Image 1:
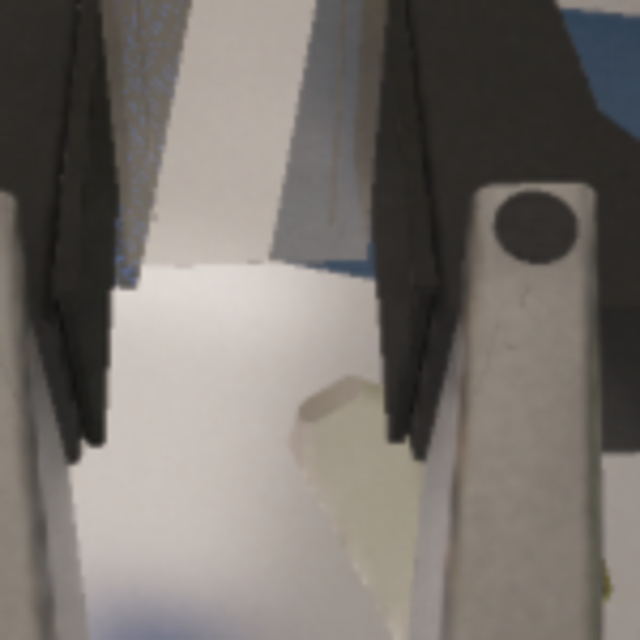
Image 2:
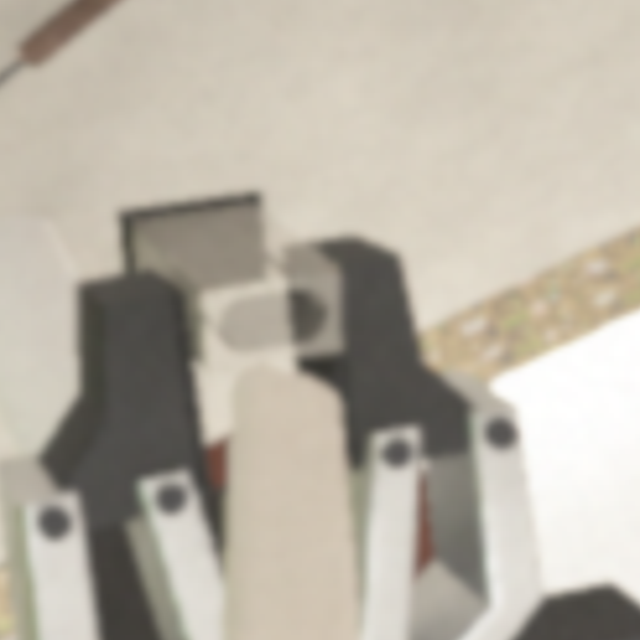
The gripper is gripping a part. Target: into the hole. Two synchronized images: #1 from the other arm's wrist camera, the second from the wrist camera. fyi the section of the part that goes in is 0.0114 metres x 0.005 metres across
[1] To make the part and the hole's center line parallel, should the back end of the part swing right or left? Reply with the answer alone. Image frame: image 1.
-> left
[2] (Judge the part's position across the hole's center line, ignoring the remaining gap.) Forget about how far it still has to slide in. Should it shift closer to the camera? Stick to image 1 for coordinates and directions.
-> Yes
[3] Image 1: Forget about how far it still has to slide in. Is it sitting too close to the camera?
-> No
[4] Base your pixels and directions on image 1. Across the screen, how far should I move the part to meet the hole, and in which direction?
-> 8 mm to the left
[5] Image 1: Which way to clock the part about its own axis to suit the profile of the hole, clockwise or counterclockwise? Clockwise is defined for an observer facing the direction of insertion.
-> counterclockwise
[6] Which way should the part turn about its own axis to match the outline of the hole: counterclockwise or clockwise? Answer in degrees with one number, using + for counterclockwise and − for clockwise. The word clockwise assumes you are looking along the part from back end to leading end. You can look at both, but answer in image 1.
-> 23
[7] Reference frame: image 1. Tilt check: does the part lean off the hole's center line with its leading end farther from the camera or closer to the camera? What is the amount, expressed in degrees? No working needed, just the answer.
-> 0°
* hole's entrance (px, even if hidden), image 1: (244, 211)
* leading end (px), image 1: (330, 399)
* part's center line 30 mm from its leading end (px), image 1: (401, 546)
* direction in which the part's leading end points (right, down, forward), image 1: [-0.30, -0.71, -0.63]
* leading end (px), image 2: (286, 383)
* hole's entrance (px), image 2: (273, 320)
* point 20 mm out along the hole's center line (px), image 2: (327, 371)
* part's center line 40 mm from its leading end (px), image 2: (290, 558)
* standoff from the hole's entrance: 30 mm
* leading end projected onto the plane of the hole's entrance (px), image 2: (208, 303)
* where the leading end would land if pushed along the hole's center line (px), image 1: (344, 175)
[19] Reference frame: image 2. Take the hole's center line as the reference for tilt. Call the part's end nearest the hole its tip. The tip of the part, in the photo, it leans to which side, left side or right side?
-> right
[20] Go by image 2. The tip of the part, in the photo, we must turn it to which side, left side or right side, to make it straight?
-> left
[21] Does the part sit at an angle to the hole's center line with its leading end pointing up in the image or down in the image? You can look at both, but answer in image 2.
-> up
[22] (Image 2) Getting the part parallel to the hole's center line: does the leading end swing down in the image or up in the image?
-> down
